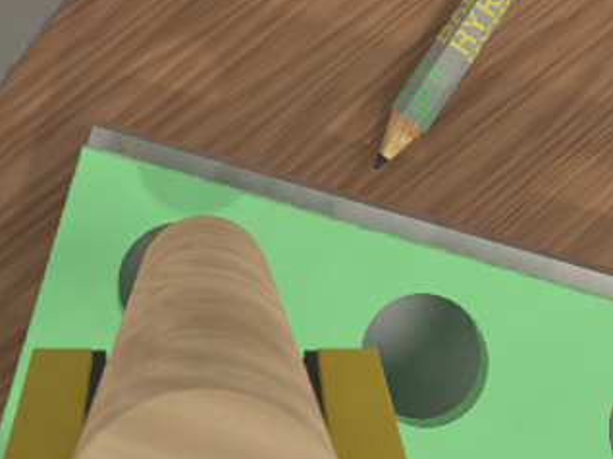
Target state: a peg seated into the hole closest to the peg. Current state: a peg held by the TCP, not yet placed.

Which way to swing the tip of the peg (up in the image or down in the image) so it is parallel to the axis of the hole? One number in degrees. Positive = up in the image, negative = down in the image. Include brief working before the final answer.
Tip at (204, 283)
50 mm back along its center line: (204, 358)
If it were straight, that would be at (204, 358)
The difference has a component of 0.0 px up in the image
At about 8.44 px/mm, that's 0.0 / 8.44 = 0.0 mm
Its tail end leans asin(0.0 / 50) = 0° that way
Final answer: 0

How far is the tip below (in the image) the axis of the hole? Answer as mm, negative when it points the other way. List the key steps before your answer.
Tip at (204, 283), hole at (179, 287)
Gap along the axis ≈ 23.6 mm
Pushed straight in, it lands at (204, 260)
Its miss has a component of 27.4 px up in the image
Scale that way ≈ 5.37 px/mm
Offset = 27.4 / 5.37 = 5.1 mm
Final answer: -5.1

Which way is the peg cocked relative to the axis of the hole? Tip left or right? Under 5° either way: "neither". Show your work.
Tip at (204, 283)
50 mm back along its center line: (204, 358)
If it were straight, that would be at (204, 358)
The difference has a component of 0.0 px left
At about 8.03 px/mm, that's 0.0 / 8.03 = 0.0 mm
Its tail end leans asin(0.0 / 50) = 0° that way
Final answer: neither

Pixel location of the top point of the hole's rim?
(180, 222)

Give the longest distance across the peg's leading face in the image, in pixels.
138 px

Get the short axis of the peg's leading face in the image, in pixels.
131 px

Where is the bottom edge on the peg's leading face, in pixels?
(204, 352)

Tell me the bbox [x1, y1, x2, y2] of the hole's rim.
[116, 222, 242, 353]

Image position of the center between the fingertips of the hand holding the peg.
(204, 379)
